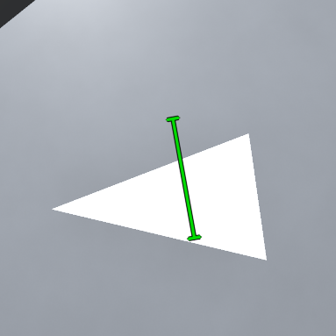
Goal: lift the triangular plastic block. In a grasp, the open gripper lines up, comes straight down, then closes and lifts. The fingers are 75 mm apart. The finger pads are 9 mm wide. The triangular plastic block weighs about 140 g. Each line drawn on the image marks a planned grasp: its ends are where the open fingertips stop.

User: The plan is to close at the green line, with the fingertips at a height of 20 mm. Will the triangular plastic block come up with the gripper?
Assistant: No.
